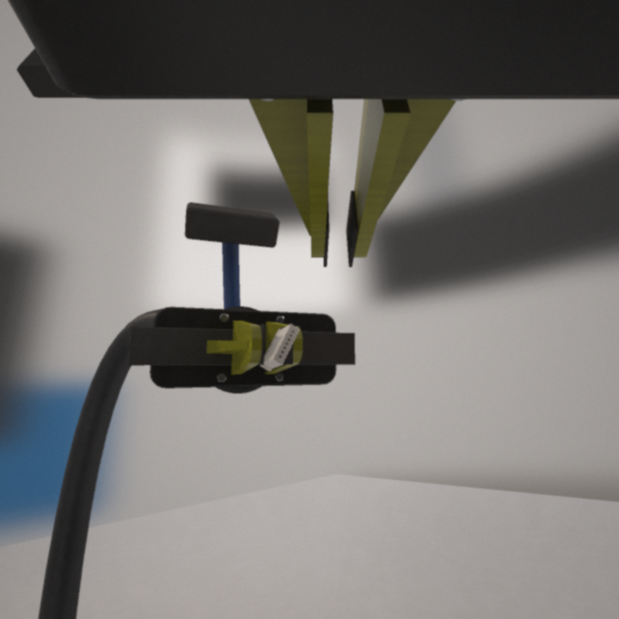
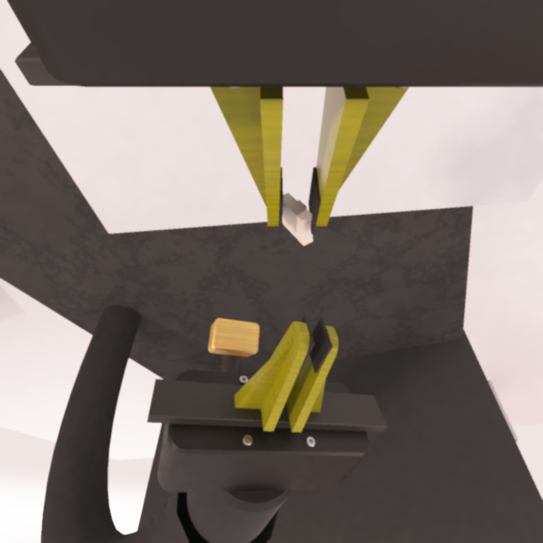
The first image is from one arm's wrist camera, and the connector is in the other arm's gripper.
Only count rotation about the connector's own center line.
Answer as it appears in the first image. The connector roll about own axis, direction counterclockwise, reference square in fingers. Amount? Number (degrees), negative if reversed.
-29.0
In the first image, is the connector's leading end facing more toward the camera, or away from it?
toward
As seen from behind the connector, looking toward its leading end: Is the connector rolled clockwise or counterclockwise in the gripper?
counterclockwise
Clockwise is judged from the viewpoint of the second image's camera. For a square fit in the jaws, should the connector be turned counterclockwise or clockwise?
clockwise
